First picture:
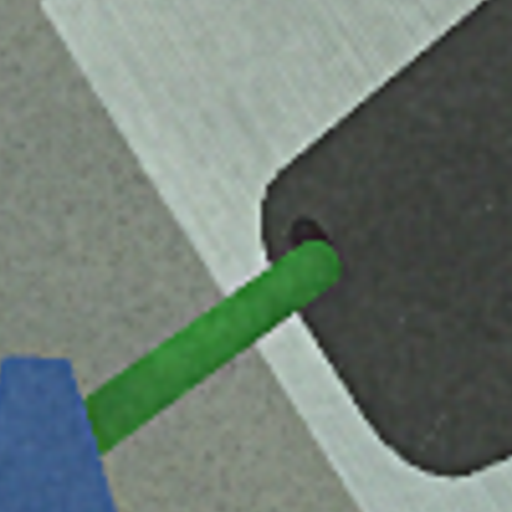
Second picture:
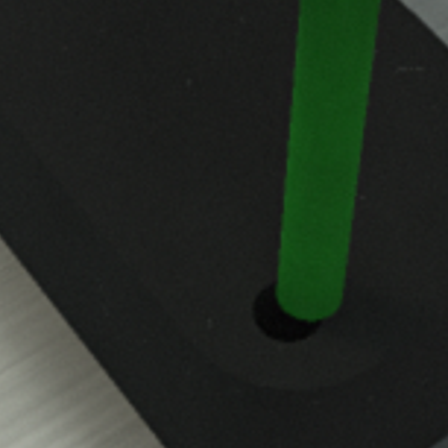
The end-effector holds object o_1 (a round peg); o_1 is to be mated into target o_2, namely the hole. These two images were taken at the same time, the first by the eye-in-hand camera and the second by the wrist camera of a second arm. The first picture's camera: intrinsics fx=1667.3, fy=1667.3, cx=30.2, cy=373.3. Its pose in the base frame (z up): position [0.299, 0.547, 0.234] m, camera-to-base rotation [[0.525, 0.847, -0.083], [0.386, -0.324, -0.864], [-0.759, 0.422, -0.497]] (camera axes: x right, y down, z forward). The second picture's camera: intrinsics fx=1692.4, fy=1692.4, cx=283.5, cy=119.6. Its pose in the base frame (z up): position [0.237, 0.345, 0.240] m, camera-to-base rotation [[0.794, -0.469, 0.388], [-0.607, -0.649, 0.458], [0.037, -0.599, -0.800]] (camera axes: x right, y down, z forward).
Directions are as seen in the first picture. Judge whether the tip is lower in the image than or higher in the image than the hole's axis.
lower
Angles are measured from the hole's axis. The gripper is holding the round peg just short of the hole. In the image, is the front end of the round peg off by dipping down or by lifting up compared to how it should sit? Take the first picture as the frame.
up
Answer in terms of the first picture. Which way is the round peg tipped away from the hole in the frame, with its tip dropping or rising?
rising
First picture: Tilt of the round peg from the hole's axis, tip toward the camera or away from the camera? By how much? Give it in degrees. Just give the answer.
away, 5°
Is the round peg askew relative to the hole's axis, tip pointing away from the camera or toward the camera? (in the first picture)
away
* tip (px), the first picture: (319, 263)
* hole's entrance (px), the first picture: (310, 243)
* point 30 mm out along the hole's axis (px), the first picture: (114, 354)
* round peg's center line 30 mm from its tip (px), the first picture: (147, 387)
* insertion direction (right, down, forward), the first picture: [0.76, -0.42, 0.50]
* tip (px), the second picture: (309, 293)
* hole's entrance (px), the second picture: (288, 311)
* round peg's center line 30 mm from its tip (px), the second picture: (334, 51)
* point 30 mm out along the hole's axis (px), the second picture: (304, 103)
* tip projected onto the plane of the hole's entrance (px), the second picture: (309, 296)
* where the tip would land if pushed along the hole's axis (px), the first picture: (322, 261)
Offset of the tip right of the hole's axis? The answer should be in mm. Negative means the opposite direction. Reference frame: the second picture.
+1.7
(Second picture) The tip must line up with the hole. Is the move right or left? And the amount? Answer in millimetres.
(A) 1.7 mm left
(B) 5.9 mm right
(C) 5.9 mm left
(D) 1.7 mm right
A
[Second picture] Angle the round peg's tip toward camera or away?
away
